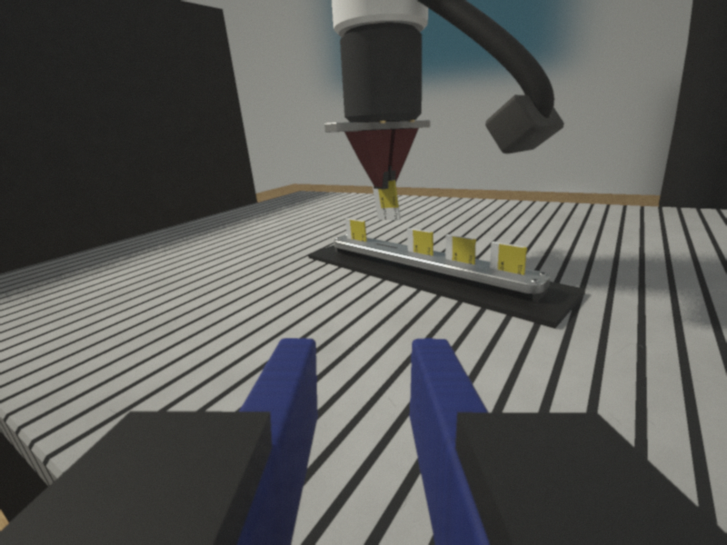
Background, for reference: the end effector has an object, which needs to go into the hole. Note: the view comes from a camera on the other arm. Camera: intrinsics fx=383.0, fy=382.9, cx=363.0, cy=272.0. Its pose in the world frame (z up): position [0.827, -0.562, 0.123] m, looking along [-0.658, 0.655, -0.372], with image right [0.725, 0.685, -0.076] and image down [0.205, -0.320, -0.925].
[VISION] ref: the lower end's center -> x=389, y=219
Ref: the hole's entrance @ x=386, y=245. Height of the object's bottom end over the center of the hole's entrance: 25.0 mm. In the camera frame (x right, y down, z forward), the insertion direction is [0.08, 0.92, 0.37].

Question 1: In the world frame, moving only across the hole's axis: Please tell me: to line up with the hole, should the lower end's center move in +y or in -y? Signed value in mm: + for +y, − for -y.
2.6

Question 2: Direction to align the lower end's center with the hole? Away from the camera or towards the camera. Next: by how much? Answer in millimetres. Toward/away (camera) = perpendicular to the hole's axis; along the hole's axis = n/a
Unclear from this view: probably between 1.0 mm away and 14.0 mm away. A closer look or another angle would help.

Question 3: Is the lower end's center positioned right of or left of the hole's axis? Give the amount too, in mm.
Right, 3.7 mm

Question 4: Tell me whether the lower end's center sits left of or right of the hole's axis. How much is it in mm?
Right, 3.7 mm

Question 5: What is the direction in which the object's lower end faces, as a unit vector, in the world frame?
[0.12, 0.02, -0.99]

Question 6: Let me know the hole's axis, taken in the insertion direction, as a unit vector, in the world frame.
[0.00, 0.00, -1.00]

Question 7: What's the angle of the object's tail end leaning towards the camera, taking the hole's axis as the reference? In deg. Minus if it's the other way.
-4
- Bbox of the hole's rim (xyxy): [374, 243, 398, 248]
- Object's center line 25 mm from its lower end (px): x=384, y=190
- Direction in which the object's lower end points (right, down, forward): [0.17, 0.94, 0.31]
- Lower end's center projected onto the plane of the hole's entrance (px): x=390, y=247
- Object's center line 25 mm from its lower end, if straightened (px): x=387, y=189
